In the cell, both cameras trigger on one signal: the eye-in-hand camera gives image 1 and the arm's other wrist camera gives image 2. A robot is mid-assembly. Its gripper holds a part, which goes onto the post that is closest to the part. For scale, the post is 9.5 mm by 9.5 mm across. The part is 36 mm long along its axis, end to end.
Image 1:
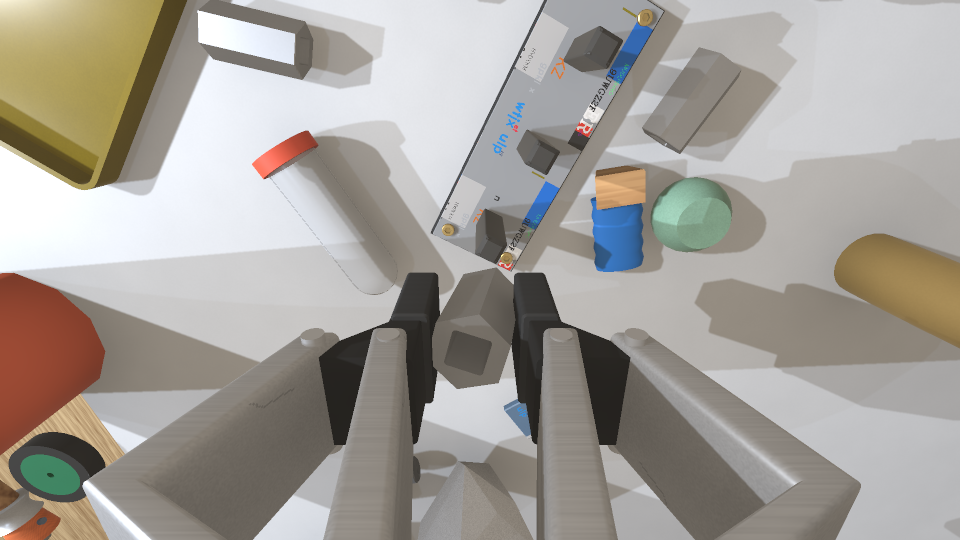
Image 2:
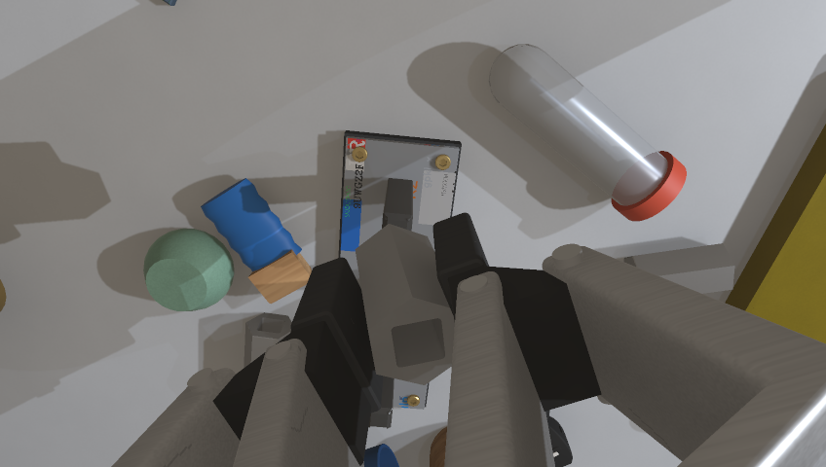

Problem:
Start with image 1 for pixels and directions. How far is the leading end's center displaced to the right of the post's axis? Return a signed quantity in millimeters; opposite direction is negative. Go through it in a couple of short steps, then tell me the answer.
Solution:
Leading end at (487, 297), post at (491, 250)
Gap along the axis ≈ 31.4 mm
Pushed straight on, it lands at (486, 260)
Its miss has a component of 5.6 px to the left
Scale that way ≈ 2.61 px/mm
Offset = 5.6 / 2.61 = 2.1 mm
=> -2.1
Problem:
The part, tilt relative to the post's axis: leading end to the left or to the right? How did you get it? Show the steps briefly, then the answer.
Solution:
Leading end at (487, 297)
30 mm back along its center line: (471, 342)
If it were straight, that would be at (489, 351)
The difference has a component of 17.2 px to the left
At about 3.97 px/mm, that's 17.2 / 3.97 = 4.3 mm
Its tail end leans asin(4.3 / 30) = 8° that way, so its leading end points to the right
=> right
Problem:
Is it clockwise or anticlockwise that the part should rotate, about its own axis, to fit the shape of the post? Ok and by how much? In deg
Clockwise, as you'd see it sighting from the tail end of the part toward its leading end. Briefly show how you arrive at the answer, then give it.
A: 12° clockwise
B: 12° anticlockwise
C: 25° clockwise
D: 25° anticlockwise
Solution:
Across its leading end, its midline runs from (459, 288) to (515, 306)
Matched to the post, that would run from (461, 283) to (512, 311)
So it's rolled about 12° anticlockwise
=> A
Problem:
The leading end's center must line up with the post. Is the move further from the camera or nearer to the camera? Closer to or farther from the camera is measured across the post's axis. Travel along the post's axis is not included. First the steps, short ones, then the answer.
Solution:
Image 1: leading end at (487, 297), post at (491, 250)
Image 2: leading end at (394, 260), post at (396, 229)
Let g be the gap along the axis, d the offset away from image 1's camera, and s the offset to the right in image 1
s ≈ -2.1 mm
In image 1 it looks 14.7 mm out along the axis: 0.35 g + 0.94 d + 0.02 s = 14.7
In image 2 it looks 8.0 mm out along the axis: 0.39 g - 0.8 d + 0.45 s = 8.0
Solving: g = 31.2 mm, d = 4.0 mm
=> nearer
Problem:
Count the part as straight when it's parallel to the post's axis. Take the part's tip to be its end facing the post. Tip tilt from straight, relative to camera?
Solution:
5° away from the camera.
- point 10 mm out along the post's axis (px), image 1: (491, 260)
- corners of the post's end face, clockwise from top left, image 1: (486, 237), (505, 246), (495, 263), (477, 254)
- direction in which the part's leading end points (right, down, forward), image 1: [0.15, -0.31, 0.94]
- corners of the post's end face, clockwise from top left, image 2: (385, 216), (410, 219), (407, 241), (383, 239)
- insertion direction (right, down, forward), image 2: [0.00, -0.39, 0.92]
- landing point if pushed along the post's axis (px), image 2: (397, 216)
